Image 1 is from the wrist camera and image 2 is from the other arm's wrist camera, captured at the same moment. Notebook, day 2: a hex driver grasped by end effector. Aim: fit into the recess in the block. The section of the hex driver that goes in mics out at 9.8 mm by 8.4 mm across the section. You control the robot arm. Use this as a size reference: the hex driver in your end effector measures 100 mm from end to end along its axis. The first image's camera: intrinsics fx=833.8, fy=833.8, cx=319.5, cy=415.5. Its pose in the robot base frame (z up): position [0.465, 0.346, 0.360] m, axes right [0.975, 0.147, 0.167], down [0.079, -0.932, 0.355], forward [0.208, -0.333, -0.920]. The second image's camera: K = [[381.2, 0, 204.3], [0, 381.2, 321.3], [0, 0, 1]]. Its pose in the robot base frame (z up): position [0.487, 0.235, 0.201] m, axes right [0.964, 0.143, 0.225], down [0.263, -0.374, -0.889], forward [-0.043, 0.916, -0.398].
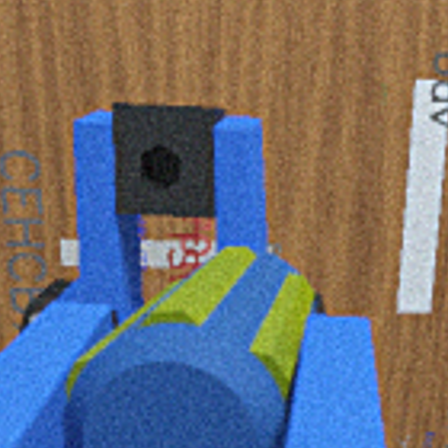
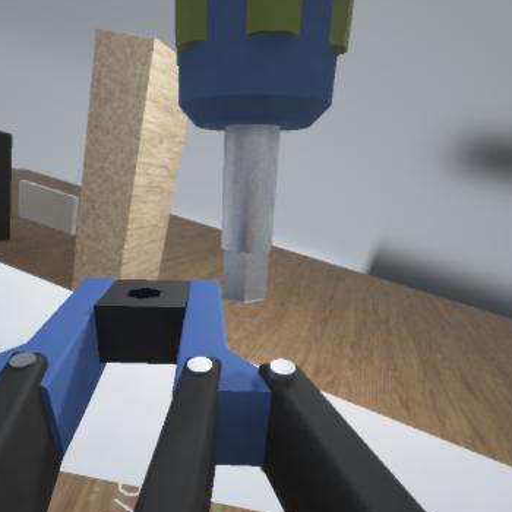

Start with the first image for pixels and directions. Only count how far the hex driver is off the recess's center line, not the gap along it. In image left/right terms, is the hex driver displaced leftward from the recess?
No
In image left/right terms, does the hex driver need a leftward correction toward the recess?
Yes
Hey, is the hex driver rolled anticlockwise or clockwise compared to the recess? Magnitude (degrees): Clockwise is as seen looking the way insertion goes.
clockwise, 2.1°
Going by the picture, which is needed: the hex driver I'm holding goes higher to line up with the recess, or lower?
higher
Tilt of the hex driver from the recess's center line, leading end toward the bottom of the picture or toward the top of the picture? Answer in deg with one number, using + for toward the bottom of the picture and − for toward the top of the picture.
0.0
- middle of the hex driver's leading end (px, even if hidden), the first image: [267, 285]
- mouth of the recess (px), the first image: [160, 167]
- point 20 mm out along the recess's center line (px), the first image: [138, 172]
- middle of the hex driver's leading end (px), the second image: [243, 296]
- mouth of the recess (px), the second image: [144, 293]
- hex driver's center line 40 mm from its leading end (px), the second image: [255, 66]
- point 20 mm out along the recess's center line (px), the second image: [140, 217]
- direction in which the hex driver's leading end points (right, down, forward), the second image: [-0.01, 0.93, 0.38]
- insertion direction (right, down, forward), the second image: [-0.01, 0.93, 0.38]
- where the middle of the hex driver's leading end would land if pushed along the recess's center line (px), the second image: [241, 330]
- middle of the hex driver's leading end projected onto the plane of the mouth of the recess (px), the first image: [270, 280]
